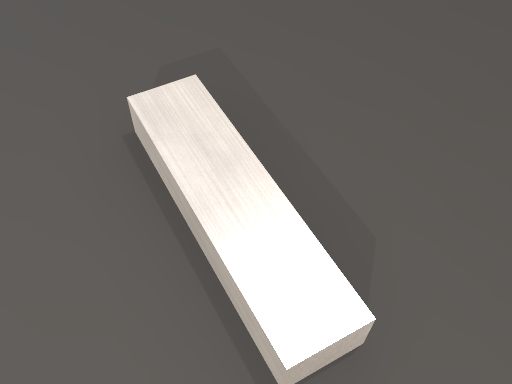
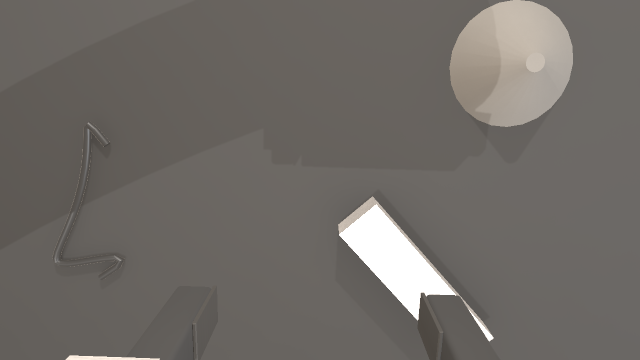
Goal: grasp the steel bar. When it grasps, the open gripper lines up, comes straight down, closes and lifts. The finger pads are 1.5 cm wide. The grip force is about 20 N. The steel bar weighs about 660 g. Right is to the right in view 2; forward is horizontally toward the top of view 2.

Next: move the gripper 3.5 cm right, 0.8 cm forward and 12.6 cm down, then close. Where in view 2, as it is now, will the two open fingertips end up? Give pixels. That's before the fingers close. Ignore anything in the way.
[316, 197] and [429, 200]

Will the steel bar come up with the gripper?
No

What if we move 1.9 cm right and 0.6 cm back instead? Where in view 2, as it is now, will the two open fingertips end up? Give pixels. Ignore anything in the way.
[267, 317] and [467, 324]

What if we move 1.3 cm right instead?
[252, 303] and [454, 310]

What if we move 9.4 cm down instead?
[257, 223] and [383, 227]

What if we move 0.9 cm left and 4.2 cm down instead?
[221, 258] and [380, 263]
